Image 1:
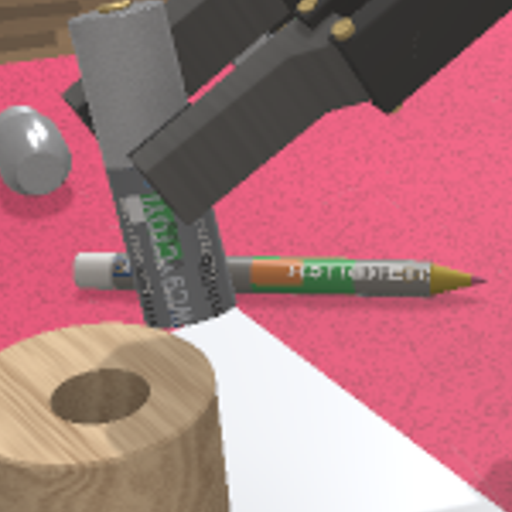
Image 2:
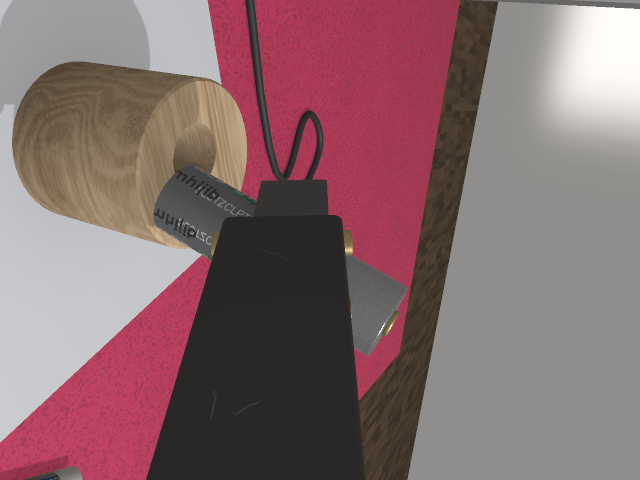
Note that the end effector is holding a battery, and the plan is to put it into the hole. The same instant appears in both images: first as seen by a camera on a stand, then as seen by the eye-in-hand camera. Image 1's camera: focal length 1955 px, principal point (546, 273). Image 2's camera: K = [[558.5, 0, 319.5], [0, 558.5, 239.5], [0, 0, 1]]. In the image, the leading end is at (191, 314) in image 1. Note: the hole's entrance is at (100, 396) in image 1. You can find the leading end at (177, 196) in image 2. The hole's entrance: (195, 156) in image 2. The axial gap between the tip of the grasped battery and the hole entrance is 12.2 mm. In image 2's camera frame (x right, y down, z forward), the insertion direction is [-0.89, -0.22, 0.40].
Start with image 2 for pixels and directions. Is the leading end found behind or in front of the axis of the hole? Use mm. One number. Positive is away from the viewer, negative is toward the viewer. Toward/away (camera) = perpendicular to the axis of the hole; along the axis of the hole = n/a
-20.2
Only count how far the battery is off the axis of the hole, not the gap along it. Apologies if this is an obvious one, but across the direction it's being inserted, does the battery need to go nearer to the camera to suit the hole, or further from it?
further
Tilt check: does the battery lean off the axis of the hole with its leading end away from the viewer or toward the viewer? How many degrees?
10° toward
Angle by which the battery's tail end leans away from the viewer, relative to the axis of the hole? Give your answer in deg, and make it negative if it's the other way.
10
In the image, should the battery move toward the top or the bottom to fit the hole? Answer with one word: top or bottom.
top
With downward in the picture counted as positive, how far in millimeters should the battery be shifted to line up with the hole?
-13.4 mm
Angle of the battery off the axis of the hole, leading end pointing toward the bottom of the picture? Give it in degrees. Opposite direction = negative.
-16
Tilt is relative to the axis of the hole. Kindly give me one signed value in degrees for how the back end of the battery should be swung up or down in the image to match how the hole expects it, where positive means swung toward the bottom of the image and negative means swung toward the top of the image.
-16°
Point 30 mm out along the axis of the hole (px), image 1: (82, 280)
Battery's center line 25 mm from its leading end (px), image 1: (164, 208)
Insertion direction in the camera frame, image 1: [0.01, 0.86, 0.51]
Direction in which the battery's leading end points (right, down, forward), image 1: [0.19, 0.95, 0.26]
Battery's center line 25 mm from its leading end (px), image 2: (248, 238)
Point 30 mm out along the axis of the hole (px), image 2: (273, 172)
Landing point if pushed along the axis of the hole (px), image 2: (145, 189)
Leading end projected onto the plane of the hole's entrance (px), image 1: (196, 359)
